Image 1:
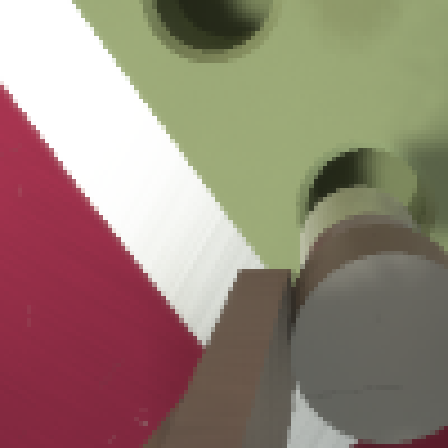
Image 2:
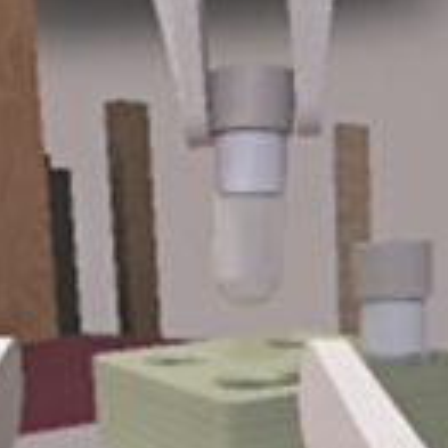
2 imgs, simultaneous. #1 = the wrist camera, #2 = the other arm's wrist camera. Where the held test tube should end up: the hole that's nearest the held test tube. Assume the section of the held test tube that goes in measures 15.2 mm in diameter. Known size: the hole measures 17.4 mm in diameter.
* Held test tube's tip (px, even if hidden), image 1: (355, 233)
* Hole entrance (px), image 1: (366, 208)
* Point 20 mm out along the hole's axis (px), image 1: (368, 246)
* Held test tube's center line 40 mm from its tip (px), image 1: (381, 319)
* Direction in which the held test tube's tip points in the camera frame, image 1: [-0.10, -0.24, 0.96]
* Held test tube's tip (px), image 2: (247, 306)
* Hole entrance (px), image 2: (258, 379)
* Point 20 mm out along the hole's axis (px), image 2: (254, 290)
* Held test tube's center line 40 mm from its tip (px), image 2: (252, 121)
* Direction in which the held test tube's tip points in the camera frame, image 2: [-0.01, 1.00, 0.09]
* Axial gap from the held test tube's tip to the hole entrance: 16 mm
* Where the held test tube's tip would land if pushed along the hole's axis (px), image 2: (251, 379)
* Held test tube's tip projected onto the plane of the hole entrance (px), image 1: (355, 203)
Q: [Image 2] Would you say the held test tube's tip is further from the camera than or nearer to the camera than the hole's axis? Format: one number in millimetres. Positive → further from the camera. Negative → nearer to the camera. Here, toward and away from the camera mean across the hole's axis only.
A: 1
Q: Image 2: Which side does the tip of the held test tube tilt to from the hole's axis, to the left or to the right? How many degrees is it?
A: Left, 4°
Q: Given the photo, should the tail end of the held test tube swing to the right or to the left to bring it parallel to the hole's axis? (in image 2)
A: Left
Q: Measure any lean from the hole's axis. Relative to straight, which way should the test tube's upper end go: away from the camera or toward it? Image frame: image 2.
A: Its upper end should go toward the camera.
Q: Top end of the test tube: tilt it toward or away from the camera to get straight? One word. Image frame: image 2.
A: toward
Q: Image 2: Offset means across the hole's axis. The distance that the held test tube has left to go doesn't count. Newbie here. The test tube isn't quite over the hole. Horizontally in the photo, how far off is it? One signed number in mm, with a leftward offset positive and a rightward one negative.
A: +2 mm
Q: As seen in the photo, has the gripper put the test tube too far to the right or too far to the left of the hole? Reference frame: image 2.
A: It has put it too far to the left.
